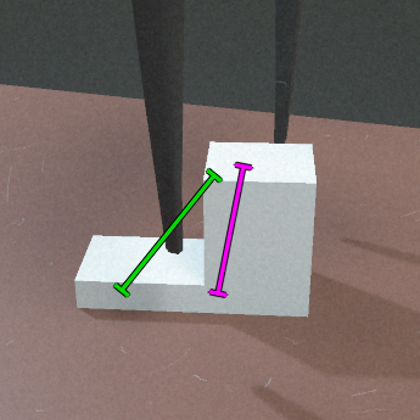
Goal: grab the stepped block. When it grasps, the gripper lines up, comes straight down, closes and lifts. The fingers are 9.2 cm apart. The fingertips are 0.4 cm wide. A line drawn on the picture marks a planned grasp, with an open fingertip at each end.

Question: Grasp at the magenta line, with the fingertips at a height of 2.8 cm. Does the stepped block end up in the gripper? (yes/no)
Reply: yes
